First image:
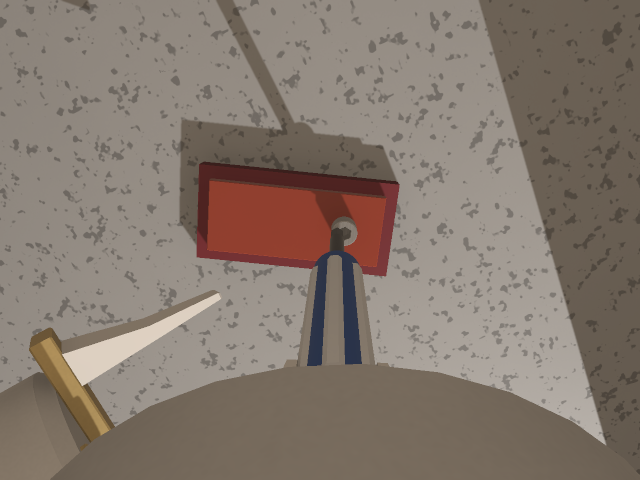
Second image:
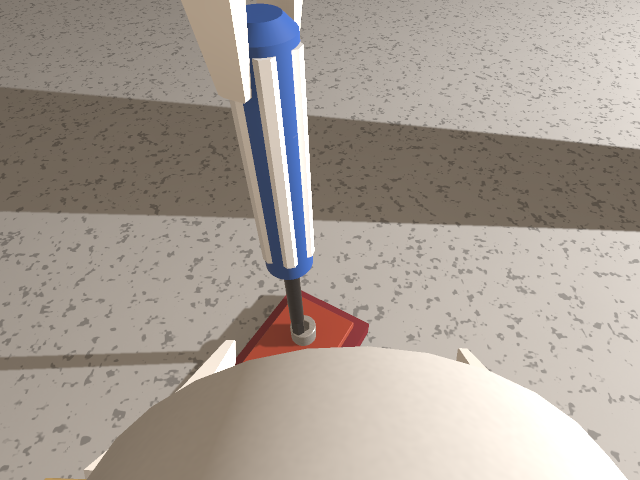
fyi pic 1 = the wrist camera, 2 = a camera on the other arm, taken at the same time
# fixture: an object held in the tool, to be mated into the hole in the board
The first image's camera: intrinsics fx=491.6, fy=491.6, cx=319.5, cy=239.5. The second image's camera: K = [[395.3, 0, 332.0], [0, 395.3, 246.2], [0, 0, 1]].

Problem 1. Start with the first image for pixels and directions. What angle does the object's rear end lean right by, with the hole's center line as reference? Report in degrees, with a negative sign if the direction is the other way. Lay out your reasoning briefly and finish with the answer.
Tip at (336, 233)
50 mm back along its center line: (336, 276)
If it were straight, that would be at (339, 276)
The difference has a component of 2.3 px left
At about 3.09 px/mm, that's 2.3 / 3.09 = 0.7 mm
Its rear end leans asin(0.7 / 50) = 1° that way, so its tip points right
=> -1
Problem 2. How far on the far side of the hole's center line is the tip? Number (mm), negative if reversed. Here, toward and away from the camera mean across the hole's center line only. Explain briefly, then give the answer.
The first image: tip at (336, 233), hole at (344, 233)
The second image: tip at (298, 330), hole at (302, 325)
Let g be the gap along the axis, d the offset away from the first image's camera, and s the offset to the right in the first image
s ≈ -3.1 mm
In the first image it looks -0.4 mm out along the axis: 0.28 g + 0.96 d + 0.03 s = -0.4
In the second image it looks -1.6 mm out along the axis: 0.5 g - 0.39 d + 0.77 s = -1.6
Solving: g = 1.1 mm, d = -0.6 mm
=> -0.6
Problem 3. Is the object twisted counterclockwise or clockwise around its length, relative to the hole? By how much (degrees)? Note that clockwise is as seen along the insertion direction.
4 deg counterclockwise
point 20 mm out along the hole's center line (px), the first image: (345, 248)
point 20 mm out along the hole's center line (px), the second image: (300, 299)
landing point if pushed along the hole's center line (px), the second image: (298, 331)
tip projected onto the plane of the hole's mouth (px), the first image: (336, 232)
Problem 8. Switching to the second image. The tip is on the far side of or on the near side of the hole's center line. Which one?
near side
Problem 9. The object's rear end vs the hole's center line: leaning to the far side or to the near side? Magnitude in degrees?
1 deg to the near side
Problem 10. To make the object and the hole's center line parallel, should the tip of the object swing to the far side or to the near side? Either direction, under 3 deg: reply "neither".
neither
